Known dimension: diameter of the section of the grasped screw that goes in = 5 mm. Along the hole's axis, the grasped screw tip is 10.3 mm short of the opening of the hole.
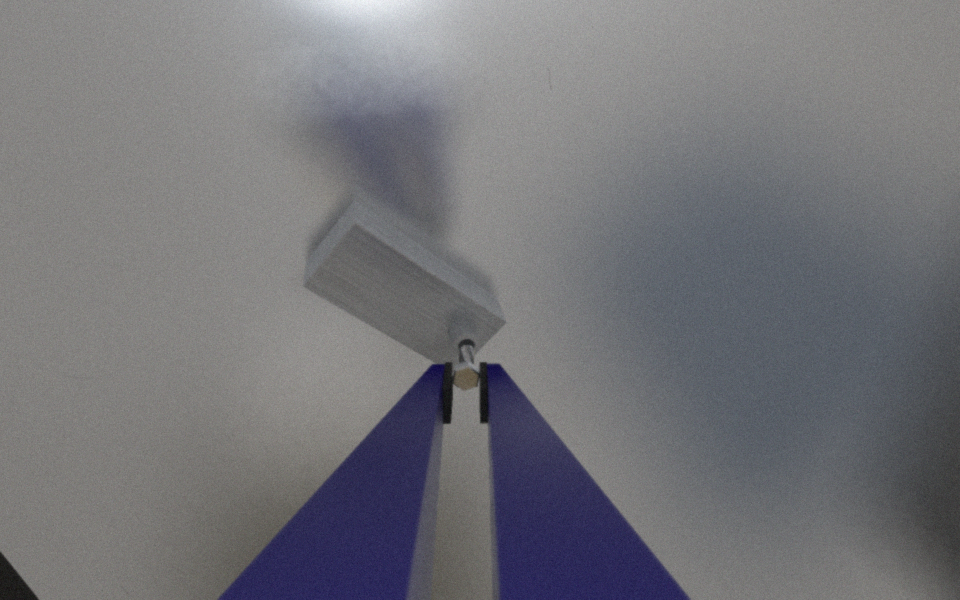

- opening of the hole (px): (466, 346)
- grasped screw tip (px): (466, 351)
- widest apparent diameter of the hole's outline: 17 px
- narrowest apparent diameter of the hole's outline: 14 px
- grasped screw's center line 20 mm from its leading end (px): (465, 378)
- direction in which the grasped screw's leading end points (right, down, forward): [-0.01, -0.33, 0.94]
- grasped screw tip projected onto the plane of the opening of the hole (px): (462, 333)
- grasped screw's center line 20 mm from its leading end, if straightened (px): (477, 390)
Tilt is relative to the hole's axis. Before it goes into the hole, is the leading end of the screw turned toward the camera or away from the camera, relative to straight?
away
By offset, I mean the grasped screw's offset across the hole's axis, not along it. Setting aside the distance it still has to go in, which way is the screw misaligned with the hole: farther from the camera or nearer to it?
Nearer
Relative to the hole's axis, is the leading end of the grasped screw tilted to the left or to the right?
right
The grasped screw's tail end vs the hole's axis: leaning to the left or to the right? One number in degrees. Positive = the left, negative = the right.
7
